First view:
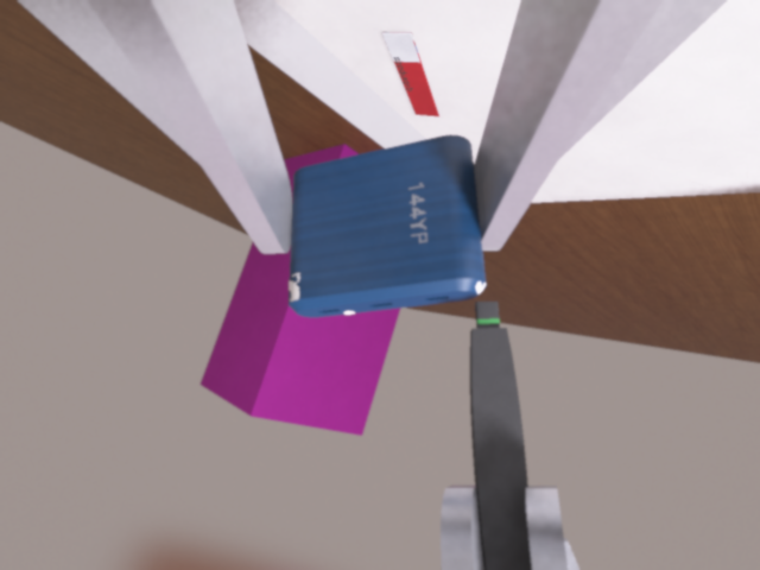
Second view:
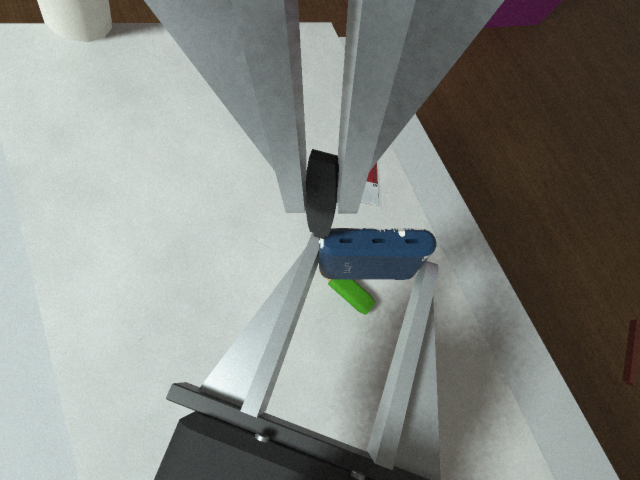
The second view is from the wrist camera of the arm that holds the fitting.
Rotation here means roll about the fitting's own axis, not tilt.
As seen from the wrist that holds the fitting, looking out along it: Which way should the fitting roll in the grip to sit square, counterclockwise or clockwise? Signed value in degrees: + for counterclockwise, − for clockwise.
16.2
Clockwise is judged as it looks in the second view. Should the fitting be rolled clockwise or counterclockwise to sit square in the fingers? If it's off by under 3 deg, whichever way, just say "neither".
counterclockwise
